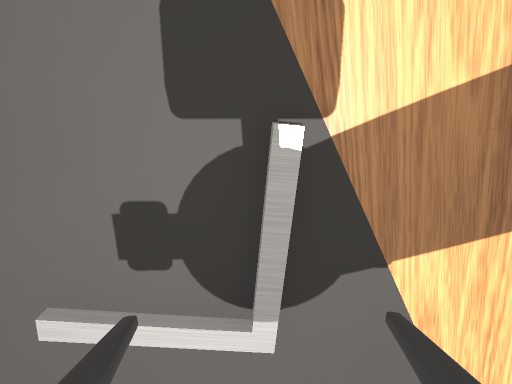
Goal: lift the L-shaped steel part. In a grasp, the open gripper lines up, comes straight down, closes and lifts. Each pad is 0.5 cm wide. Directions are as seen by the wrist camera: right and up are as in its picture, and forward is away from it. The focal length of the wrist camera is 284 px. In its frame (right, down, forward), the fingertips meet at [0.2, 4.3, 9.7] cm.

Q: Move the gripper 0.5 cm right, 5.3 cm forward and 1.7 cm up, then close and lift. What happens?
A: It's held firmly, and lifts cleanly.

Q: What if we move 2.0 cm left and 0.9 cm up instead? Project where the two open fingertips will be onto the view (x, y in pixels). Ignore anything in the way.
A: [79, 293] and [328, 290]

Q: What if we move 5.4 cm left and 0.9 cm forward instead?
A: [1, 310] and [230, 306]

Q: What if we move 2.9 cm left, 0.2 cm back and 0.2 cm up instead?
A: [46, 318] and [302, 314]

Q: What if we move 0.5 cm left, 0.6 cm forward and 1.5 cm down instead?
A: [130, 355] and [363, 351]

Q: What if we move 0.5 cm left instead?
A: [123, 320] and [372, 316]

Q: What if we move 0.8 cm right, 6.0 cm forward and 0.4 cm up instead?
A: [197, 263] and [351, 262]

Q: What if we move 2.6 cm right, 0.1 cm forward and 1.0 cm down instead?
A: [215, 349] and [459, 345]
